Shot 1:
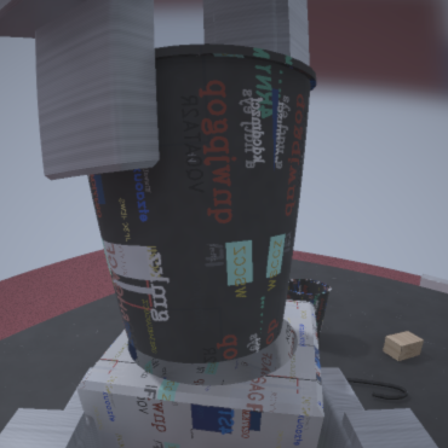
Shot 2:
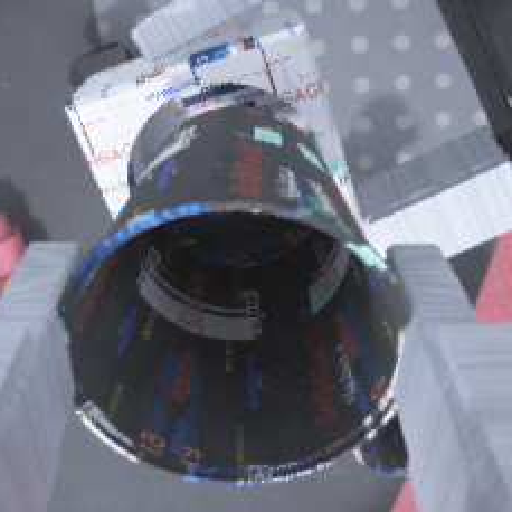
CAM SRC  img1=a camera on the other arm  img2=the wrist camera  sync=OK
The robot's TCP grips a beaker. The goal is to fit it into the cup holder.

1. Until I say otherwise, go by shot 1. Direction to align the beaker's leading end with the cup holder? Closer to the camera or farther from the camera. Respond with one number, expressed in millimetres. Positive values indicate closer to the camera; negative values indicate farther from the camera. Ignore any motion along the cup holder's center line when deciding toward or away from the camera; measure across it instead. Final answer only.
-2.0
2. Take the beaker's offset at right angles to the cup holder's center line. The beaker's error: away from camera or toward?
Toward the camera.
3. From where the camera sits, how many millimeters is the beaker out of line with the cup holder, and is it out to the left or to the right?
2.5 mm, to the left
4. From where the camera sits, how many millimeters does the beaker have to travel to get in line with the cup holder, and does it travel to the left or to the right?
2.5 mm, to the right
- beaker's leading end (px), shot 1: [204, 322]
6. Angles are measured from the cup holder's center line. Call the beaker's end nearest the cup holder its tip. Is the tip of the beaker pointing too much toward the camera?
Yes
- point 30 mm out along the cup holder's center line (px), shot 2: [225, 231]
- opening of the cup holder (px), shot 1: [212, 334]
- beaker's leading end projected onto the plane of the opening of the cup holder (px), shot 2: [237, 184]
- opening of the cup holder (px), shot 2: [226, 180]
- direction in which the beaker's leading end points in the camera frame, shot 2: [0.03, -0.47, 0.88]
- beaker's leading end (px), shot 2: [237, 191]
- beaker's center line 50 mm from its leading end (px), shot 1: [194, 151]
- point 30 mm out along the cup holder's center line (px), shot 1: [209, 240]
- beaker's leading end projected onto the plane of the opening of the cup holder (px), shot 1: [204, 337]
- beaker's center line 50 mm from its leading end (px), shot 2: [235, 302]
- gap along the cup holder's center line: 5.2 mm
